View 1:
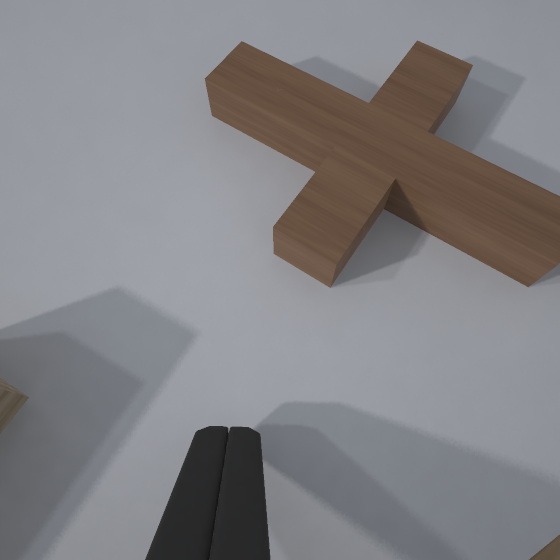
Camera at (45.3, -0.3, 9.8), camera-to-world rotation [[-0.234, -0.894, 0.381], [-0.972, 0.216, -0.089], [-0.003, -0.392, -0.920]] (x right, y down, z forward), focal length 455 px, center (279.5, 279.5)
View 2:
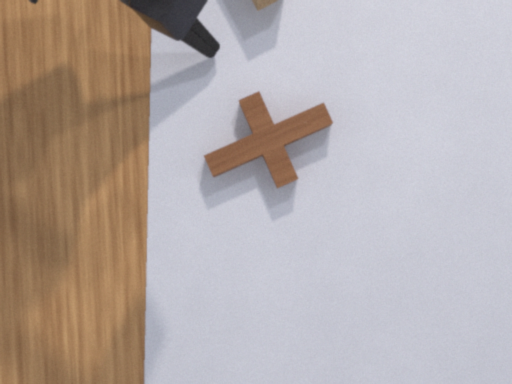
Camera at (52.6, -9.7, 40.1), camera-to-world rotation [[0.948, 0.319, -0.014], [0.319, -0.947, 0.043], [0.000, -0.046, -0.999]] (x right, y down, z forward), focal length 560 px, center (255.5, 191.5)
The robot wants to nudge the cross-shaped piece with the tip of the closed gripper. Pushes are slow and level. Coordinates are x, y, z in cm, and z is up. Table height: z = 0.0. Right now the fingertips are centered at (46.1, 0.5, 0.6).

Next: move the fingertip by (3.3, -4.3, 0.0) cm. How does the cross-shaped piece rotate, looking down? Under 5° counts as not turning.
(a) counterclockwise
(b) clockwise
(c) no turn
c
